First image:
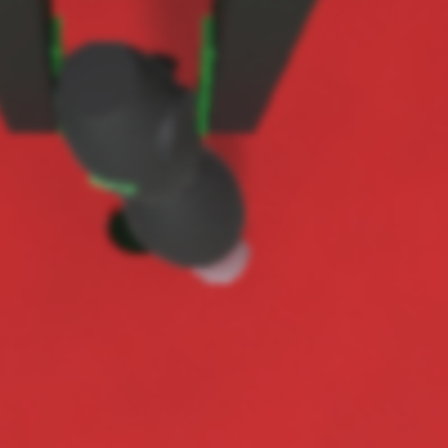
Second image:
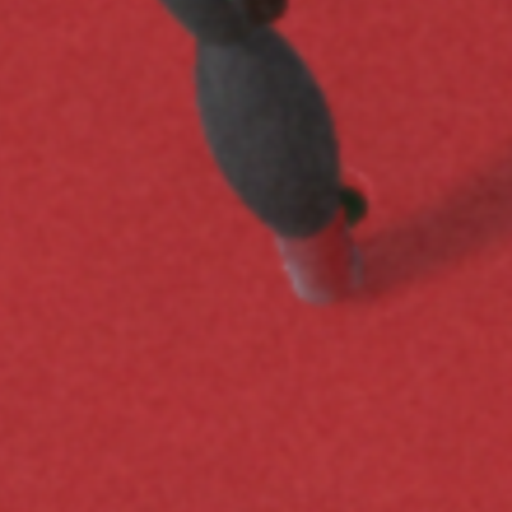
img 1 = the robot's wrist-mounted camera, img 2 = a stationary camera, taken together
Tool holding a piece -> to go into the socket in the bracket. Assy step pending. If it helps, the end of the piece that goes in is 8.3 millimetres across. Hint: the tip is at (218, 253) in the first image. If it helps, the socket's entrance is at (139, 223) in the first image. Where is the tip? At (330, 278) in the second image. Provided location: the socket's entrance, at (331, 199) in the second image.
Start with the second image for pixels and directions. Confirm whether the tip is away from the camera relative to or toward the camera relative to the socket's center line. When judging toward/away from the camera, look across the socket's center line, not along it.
toward
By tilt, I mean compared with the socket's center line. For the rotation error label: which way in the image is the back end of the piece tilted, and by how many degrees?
Left, 12°
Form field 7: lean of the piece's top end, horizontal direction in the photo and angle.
Left, 12°
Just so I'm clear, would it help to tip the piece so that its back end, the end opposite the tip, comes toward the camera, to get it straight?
Yes
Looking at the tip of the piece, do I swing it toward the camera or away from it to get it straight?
Away
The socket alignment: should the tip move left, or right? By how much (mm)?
right, 1 mm
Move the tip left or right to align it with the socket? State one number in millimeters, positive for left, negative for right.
-1
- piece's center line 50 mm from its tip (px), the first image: (148, 151)
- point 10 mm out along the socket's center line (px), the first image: (140, 194)
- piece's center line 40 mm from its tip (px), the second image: (235, 44)
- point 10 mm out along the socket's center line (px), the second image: (327, 149)
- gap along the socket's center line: 1 mm
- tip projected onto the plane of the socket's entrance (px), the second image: (330, 284)
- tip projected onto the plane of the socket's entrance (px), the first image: (218, 257)
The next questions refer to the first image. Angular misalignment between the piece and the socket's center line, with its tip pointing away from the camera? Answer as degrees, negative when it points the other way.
9
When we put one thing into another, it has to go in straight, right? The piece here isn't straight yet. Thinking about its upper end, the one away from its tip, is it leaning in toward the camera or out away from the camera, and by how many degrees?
In toward the camera, 9 degrees.
